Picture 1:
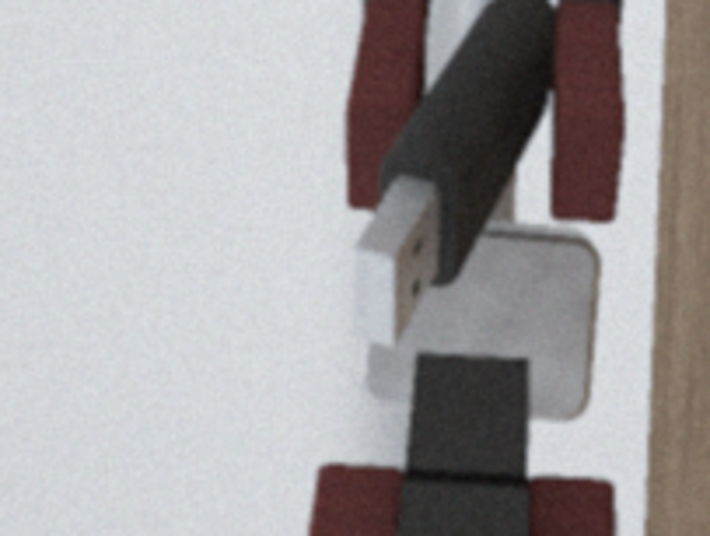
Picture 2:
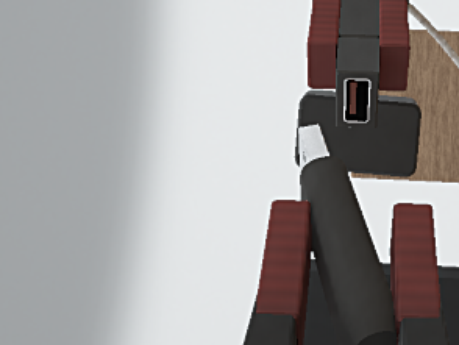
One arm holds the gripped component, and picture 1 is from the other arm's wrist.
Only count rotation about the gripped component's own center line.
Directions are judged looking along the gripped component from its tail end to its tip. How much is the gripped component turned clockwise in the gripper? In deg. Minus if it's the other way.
0
